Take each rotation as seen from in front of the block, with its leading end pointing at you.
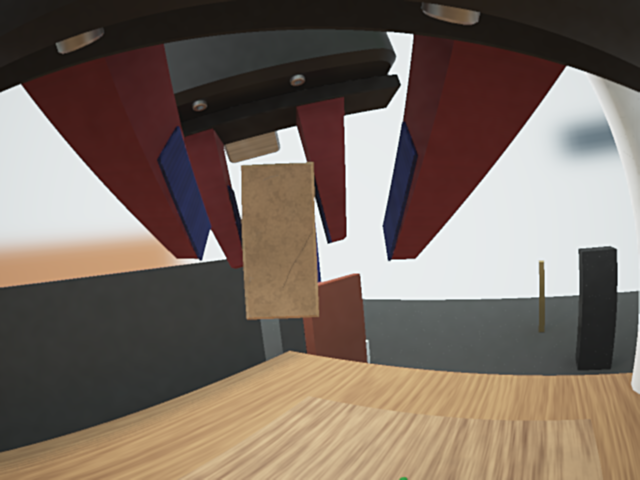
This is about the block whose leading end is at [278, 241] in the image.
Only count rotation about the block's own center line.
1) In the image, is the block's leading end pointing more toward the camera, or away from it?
toward
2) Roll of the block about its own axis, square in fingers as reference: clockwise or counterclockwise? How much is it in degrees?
clockwise, 12.7 degrees
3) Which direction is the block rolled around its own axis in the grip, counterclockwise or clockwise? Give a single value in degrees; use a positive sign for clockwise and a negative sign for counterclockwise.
12.7
